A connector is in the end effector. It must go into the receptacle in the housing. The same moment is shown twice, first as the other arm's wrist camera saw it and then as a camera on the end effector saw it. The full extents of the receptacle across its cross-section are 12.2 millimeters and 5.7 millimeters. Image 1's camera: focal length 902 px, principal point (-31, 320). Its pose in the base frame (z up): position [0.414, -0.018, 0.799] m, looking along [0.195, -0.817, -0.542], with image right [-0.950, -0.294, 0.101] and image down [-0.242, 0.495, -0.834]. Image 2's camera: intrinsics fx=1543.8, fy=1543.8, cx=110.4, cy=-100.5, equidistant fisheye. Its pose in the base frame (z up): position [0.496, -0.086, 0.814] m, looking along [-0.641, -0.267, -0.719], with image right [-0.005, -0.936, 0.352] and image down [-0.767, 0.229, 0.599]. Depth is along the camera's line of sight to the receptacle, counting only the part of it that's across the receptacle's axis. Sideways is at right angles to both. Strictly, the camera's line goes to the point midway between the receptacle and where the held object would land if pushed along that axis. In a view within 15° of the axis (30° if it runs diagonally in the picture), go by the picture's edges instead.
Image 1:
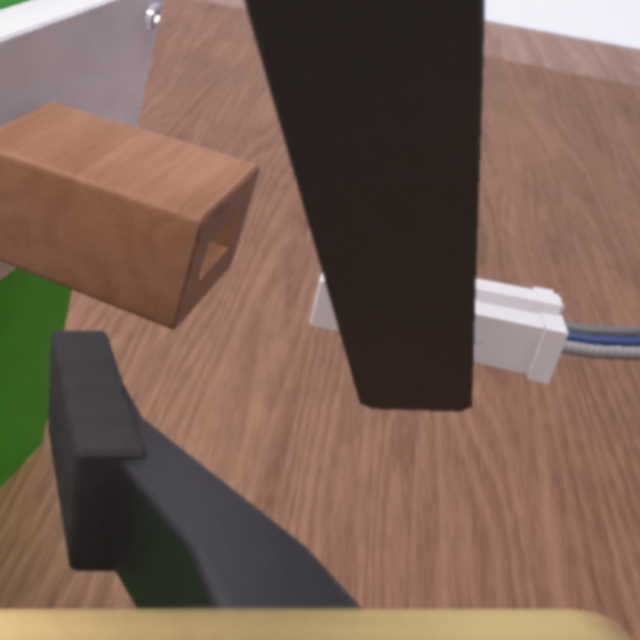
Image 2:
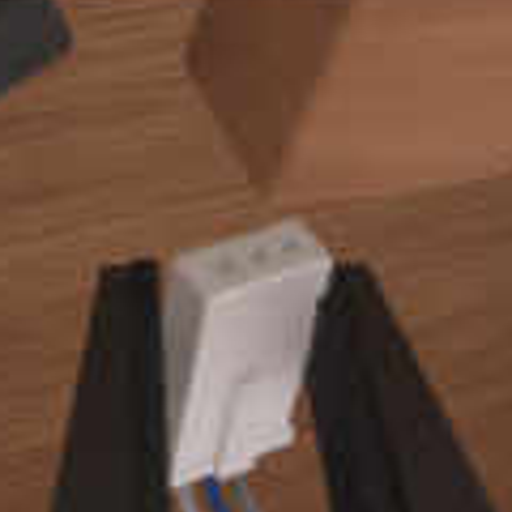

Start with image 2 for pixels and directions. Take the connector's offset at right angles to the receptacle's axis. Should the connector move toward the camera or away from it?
away
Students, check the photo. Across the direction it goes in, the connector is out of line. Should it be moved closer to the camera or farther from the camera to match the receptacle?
Farther
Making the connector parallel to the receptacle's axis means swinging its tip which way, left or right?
right
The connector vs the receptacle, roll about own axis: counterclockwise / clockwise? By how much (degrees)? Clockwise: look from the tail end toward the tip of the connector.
clockwise, 6.0°
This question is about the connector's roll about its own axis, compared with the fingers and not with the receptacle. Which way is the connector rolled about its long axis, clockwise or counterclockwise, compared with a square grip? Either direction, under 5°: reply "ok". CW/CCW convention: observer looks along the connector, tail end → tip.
clockwise
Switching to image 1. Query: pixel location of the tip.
(318, 286)
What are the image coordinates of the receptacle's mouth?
(219, 245)
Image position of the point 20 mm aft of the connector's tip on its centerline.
(502, 324)
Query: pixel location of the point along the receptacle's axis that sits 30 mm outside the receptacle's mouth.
(460, 329)
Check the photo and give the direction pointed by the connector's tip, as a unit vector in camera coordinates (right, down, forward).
[-0.91, -0.23, 0.35]
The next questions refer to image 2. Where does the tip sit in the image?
(254, 256)
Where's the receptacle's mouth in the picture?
(348, 117)
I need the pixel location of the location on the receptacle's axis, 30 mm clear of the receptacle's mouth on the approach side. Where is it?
(233, 357)
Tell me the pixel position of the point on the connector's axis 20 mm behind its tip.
(219, 410)
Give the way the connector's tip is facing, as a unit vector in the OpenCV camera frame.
[0.09, -0.84, -0.53]
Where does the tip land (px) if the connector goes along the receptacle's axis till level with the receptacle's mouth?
(310, 135)
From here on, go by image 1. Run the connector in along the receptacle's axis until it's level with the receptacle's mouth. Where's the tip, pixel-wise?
(210, 248)
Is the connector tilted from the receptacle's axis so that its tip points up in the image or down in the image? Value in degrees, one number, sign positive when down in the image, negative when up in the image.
7.8
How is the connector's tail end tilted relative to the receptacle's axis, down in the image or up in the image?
up
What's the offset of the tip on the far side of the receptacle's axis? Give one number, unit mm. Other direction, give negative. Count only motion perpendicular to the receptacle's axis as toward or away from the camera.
-4.4
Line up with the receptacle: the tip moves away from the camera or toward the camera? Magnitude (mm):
away, 4.4 mm
